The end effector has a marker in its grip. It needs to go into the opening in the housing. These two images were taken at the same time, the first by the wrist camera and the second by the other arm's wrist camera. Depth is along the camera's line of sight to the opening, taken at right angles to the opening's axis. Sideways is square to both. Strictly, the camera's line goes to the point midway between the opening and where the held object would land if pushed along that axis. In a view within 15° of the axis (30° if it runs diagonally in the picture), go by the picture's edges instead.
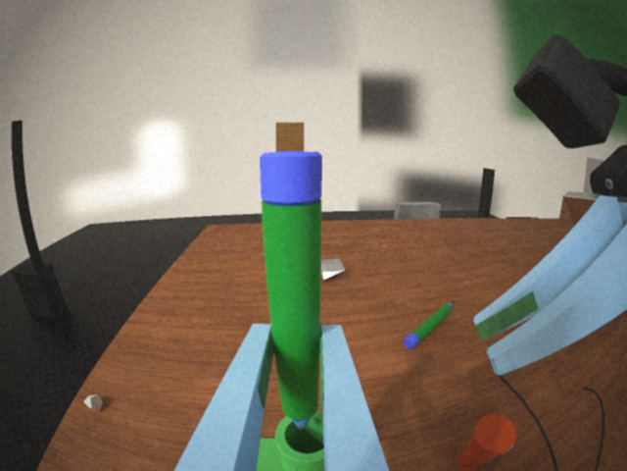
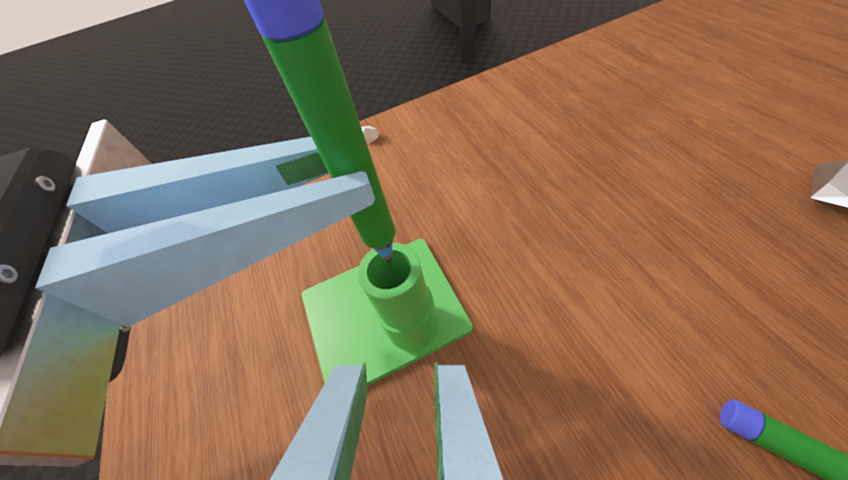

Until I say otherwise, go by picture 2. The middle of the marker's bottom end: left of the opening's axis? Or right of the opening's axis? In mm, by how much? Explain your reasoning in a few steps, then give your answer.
Bottom at (390, 262), opening at (388, 269)
Gap along the axis ≈ 1.2 mm
Pushed straight in, it lands at (390, 263)
Its miss has a component of 3.8 px right
Scale that way ≈ 2.04 px/mm
Offset = 3.8 / 2.04 = 1.9 mm
Final answer: Right, 1.9 mm

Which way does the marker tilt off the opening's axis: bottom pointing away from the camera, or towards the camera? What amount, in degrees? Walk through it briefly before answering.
Bottom at (390, 262)
50 mm back along its center line: (362, 194)
If it were straight, that would be at (362, 194)
The difference has a component of 0.1 px towards the camera
At about 1.91 px/mm, that's 0.1 / 1.91 = 0.1 mm
Its back end leans asin(0.1 / 50) = 0° that way
Final answer: 0°

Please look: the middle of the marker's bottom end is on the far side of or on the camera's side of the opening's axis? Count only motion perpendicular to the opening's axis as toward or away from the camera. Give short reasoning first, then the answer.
Picture 2: bottom at (390, 262), opening at (388, 269)
Picture 1: bottom at (301, 430), opening at (307, 434)
Let g be the gap along the axis, d the offset away from picture 2's camera, and s the offset to the right in picture 2
s ≈ 1.9 mm
In picture 2 it looks 2.9 mm out along the axis: 0.53 g + 0.85 d - 0.01 s = 2.9
In picture 1 it looks -2.7 mm across the axis (right is positive): -1.0 d - 0.01 s = -2.7
Solving: g = 1.2 mm, d = 2.7 mm
Final answer: Far side

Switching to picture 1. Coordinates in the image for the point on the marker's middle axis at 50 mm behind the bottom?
(297, 367)

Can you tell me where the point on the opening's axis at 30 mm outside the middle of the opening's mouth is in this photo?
(306, 403)

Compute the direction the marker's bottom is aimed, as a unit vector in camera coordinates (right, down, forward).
[0.00, 0.95, 0.33]

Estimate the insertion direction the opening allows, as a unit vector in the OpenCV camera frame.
[0.00, 0.95, 0.32]

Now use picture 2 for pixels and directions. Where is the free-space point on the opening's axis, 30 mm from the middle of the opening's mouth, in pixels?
(373, 233)

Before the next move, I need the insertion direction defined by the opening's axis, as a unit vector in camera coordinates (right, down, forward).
[0.13, 0.56, 0.82]

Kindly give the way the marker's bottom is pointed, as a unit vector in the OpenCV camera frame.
[0.13, 0.56, 0.82]

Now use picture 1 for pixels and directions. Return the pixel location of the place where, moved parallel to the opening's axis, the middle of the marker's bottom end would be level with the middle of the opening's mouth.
(301, 431)

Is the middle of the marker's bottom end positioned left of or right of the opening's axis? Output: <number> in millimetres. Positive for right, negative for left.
-2.6

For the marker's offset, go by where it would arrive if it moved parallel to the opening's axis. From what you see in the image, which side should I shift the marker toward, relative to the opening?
The right
